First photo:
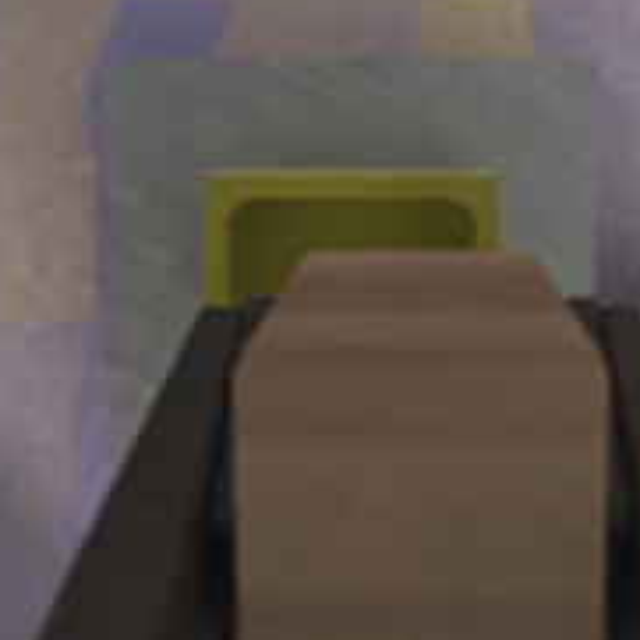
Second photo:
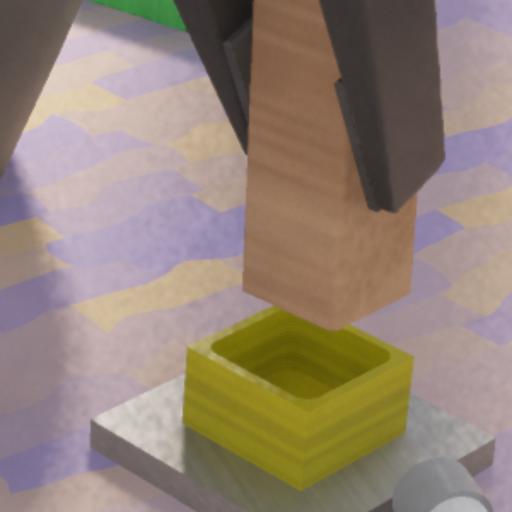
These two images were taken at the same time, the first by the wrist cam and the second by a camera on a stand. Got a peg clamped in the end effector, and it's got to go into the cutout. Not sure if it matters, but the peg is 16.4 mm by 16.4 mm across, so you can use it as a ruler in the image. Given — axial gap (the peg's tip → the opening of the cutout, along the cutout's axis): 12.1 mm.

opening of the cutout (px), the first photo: (350, 323)
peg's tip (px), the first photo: (420, 371)
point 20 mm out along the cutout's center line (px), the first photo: (352, 364)
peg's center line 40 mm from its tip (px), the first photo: (420, 504)
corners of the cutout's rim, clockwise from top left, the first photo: (223, 197), (477, 197), (475, 447), (225, 447)
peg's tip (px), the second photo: (326, 290)
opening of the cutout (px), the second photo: (300, 351)
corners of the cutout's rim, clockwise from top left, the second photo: (203, 347), (294, 303), (398, 355), (307, 403)
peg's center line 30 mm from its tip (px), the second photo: (338, 79)
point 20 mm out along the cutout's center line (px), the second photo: (313, 220)
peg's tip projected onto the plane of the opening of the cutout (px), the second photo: (318, 369)
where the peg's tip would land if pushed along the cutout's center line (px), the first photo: (413, 346)
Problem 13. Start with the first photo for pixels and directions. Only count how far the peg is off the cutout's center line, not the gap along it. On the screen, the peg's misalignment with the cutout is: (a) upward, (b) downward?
(b) downward
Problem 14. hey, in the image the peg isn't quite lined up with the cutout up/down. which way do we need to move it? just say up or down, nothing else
up
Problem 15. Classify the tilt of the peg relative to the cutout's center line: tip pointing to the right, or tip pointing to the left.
right
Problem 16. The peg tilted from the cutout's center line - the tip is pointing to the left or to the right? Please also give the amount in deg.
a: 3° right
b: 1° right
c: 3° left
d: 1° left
a
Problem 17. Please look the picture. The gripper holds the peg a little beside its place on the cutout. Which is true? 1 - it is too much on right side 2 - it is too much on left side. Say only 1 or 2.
1
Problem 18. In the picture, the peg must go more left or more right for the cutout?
More left
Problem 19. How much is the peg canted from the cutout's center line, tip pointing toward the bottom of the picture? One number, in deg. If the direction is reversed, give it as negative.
0
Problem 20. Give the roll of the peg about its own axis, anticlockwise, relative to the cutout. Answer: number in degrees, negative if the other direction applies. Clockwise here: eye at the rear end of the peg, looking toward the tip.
0
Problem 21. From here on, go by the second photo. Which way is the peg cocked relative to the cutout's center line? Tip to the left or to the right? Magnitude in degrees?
right, 2°
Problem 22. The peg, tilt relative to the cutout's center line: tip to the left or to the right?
right
